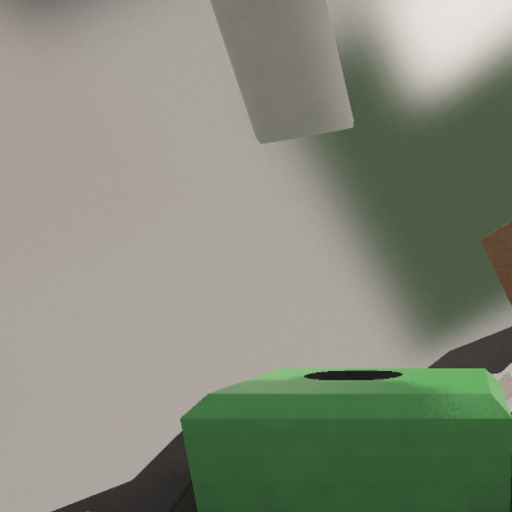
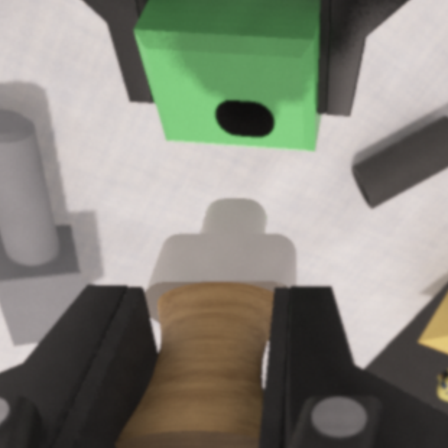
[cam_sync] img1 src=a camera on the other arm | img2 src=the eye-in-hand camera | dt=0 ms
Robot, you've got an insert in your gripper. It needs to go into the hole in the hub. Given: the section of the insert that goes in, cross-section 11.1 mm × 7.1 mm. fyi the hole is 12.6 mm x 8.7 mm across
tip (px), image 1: (307, 135)
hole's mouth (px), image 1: (354, 374)
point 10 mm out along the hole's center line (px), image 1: (348, 293)
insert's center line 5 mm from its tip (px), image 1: (291, 79)
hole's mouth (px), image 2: (244, 119)
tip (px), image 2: (236, 215)
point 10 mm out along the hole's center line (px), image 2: (235, 151)
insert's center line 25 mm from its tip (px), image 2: (222, 294)
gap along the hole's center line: 26.8 mm
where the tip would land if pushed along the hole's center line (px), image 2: (261, 121)
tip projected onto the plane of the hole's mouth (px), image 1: (328, 374)
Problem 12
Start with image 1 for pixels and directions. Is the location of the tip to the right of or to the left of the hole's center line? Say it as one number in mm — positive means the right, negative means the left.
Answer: -3.2
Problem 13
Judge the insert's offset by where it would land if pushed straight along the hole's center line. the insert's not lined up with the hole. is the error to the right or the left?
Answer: to the left
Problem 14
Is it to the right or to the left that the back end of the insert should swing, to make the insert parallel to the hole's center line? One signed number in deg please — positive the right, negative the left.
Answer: +12
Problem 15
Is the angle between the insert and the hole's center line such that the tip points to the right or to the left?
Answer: right
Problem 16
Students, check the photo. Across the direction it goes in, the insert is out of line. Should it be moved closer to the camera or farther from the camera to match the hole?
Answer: Closer
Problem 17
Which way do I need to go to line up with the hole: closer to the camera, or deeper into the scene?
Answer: Closer to the camera.
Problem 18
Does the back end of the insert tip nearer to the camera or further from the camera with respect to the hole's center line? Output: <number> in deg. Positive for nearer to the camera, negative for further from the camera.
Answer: +16
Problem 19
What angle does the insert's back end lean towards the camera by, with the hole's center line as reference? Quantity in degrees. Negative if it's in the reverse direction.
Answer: +16
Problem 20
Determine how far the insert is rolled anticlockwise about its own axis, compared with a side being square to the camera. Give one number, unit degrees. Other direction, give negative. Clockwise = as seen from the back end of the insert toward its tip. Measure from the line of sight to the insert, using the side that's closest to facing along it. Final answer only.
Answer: -14
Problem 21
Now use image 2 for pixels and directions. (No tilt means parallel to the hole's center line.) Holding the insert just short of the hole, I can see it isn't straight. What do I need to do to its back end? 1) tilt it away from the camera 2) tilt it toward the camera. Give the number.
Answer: 1
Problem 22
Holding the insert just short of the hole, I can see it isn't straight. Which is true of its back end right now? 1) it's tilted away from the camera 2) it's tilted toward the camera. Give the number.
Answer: 2
